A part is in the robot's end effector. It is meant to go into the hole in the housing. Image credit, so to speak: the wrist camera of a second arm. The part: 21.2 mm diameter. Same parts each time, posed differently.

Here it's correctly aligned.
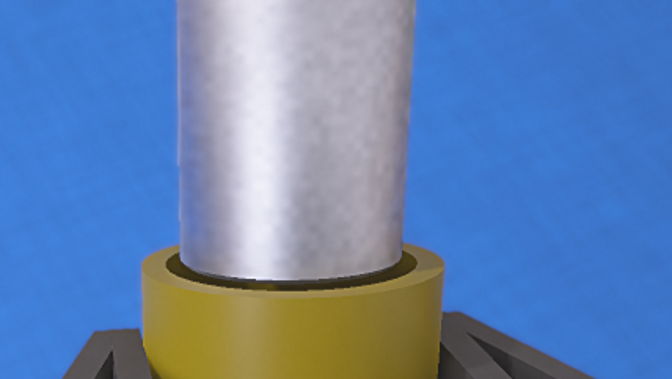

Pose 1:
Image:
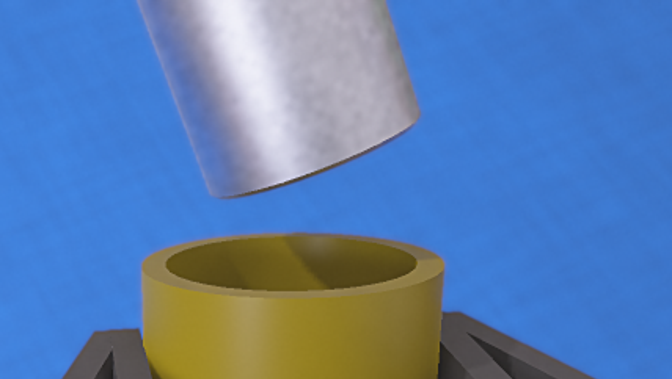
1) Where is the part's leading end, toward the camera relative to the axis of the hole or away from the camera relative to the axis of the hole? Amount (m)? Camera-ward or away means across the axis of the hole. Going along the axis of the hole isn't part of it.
Away, 0.0036 m
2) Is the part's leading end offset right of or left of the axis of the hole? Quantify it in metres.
Right, 0.0022 m
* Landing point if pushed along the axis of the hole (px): [310, 253]

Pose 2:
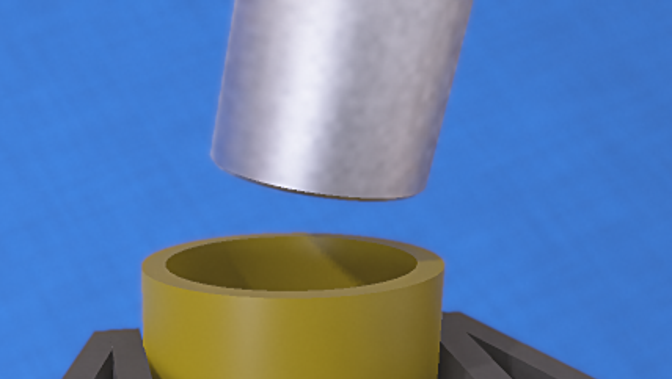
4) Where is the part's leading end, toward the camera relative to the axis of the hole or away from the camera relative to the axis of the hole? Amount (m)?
Away, 0.0046 m
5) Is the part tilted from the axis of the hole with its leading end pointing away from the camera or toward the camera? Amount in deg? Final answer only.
Away, 4°
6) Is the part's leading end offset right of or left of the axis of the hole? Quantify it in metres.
Right, 0.0024 m
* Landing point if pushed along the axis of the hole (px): [313, 250]

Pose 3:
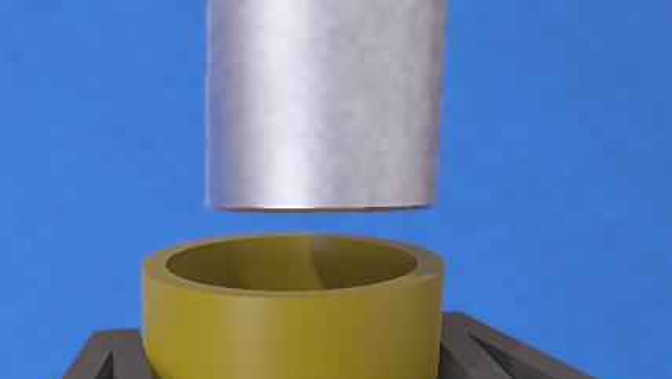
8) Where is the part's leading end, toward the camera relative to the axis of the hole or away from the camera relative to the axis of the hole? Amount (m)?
Toward, 0.0011 m
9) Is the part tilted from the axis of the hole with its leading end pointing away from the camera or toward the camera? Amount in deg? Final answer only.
Toward, 8°
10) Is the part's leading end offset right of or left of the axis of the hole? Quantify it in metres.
Right, 0.0027 m
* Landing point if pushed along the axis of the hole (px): [315, 263]
